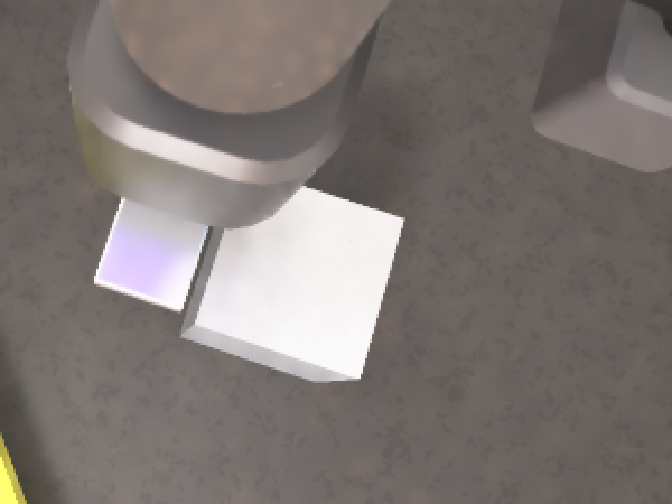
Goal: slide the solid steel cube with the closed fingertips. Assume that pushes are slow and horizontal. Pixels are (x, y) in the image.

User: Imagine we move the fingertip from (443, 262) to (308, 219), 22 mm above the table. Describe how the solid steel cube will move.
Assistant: It slides, and turns counterclockwise by about 30° (seen from above).
